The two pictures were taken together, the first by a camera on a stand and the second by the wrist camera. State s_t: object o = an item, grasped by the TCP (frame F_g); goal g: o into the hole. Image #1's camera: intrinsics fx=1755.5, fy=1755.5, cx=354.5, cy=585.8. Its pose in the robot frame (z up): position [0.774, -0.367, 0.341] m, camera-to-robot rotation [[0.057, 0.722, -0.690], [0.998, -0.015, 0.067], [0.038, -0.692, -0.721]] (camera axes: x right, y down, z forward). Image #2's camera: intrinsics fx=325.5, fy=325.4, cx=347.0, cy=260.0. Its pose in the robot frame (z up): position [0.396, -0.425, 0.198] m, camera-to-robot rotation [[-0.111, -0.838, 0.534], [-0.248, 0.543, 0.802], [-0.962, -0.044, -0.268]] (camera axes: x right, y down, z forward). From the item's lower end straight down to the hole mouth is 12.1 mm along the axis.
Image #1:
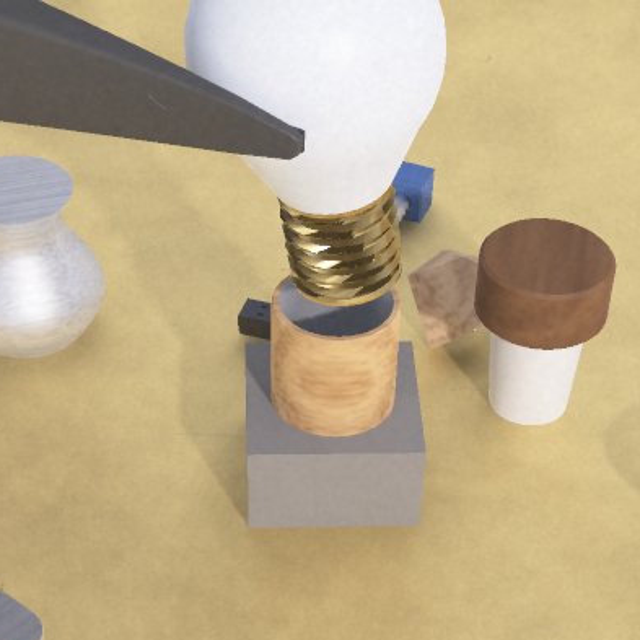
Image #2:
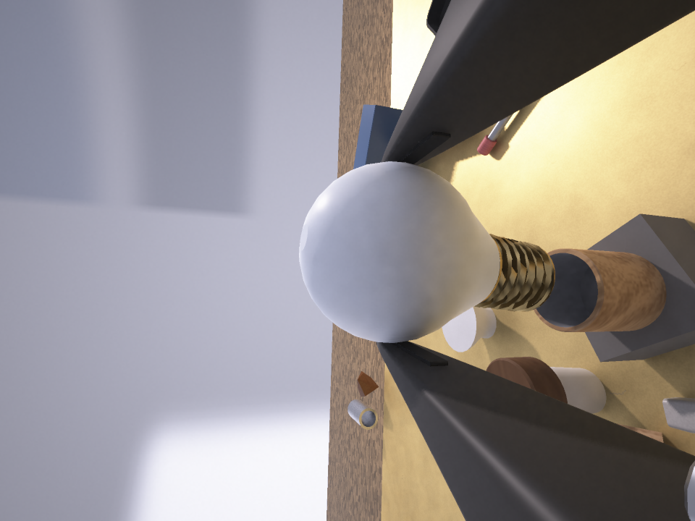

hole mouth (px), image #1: x=336, y=300
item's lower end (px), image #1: x=347, y=272
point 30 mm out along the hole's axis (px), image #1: x=340, y=191
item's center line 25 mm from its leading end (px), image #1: x=334, y=181
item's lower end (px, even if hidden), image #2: x=523, y=277
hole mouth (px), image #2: x=560, y=289
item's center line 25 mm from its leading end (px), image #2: x=471, y=268
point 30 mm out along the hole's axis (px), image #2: x=491, y=288
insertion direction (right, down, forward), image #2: [0.96, 0.04, 0.27]
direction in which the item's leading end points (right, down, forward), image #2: [0.92, 0.15, 0.37]
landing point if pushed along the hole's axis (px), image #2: x=549, y=278
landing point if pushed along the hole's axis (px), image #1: x=345, y=315
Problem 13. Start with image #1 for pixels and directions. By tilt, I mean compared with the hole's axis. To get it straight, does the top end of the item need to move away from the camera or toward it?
Away
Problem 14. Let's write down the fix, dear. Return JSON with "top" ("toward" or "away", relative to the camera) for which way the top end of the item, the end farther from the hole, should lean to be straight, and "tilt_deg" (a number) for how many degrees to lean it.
{"top": "away", "tilt_deg": 3}
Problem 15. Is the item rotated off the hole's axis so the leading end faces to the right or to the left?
right
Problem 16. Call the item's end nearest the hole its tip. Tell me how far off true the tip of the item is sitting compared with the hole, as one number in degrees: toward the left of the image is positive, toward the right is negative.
-9°
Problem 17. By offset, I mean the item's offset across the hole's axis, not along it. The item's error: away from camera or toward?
Toward the camera.
